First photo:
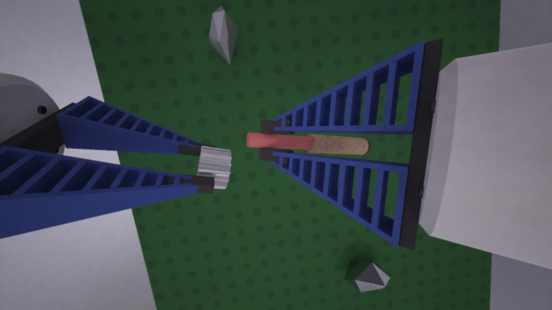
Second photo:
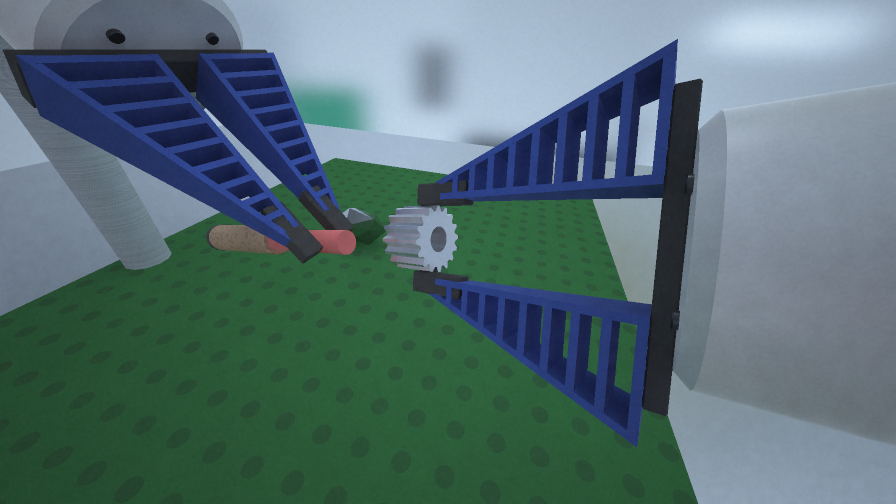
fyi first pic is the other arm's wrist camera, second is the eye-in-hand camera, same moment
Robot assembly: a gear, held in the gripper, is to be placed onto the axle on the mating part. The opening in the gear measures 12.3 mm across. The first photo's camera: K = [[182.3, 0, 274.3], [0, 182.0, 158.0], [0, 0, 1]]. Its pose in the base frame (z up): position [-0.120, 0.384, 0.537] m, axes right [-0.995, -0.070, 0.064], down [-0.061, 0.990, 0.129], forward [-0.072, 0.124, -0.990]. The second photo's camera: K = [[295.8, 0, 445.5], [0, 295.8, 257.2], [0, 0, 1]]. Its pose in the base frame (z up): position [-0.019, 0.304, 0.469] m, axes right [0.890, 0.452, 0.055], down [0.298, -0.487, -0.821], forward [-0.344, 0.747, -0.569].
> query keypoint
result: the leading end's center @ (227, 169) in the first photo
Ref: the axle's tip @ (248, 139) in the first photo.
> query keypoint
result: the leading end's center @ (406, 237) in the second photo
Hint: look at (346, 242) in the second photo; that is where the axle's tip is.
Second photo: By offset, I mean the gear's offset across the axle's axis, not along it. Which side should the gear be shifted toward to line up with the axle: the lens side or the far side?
the lens side

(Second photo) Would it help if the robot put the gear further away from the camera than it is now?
No

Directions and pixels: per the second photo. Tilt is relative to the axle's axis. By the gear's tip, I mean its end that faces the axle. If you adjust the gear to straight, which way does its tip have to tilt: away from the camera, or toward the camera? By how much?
Toward the camera, 7 degrees

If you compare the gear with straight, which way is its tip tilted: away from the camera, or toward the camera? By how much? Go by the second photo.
Away from the camera, 7 degrees

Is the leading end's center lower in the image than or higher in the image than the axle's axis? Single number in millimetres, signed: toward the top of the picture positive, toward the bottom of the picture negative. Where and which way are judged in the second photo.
3

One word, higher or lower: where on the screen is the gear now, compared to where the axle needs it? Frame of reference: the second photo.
higher
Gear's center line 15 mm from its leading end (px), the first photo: (207, 167)
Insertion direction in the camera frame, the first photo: [0.94, 0.02, 0.35]
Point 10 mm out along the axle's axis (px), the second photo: (362, 243)
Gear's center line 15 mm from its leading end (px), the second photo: (428, 238)
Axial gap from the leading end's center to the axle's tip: 14 mm
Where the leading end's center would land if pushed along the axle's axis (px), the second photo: (385, 236)
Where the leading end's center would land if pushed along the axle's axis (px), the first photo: (244, 169)
